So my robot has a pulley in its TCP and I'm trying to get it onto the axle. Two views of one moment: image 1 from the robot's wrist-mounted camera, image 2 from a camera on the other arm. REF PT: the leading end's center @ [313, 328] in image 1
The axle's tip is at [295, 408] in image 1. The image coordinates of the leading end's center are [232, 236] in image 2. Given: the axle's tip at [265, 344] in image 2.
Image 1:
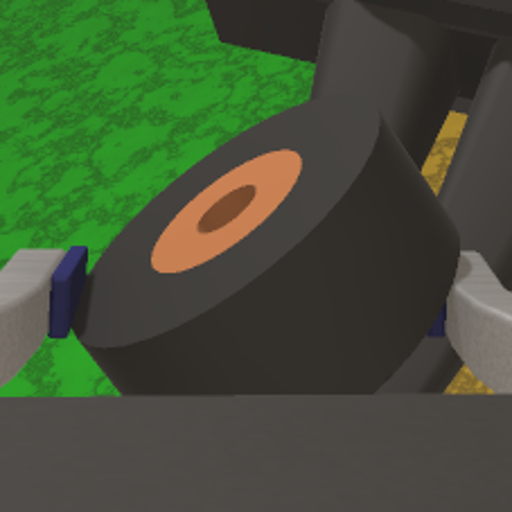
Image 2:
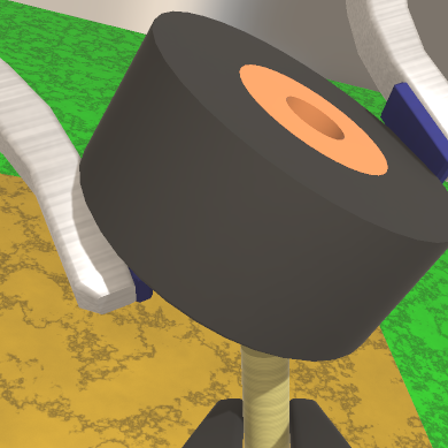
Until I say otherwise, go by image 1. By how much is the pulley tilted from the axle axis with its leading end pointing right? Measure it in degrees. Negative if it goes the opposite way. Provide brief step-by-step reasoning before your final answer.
Leading end at [313, 328]
10 mm back along its center line: [268, 266]
If it were straight, that would be at [303, 278]
The difference has a component of 32.3 px left
At about 8.6 px/mm, that's 32.3 / 8.6 = 3.8 mm
Its rear end leans asin(3.8 / 10) = 22° that way, so its leading end points right
Final answer: 22
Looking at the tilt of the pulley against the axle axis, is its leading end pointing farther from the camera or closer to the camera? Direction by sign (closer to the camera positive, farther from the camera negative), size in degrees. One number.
26
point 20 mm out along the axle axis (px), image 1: [275, 316]
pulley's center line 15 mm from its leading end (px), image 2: [296, 144]
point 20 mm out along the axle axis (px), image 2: [262, 211]
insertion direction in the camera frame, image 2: [0.02, 0.93, 0.37]
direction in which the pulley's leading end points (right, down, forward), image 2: [-0.53, 0.74, 0.42]
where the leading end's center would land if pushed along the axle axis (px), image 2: [237, 350]
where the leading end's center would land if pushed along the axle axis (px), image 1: [328, 407]
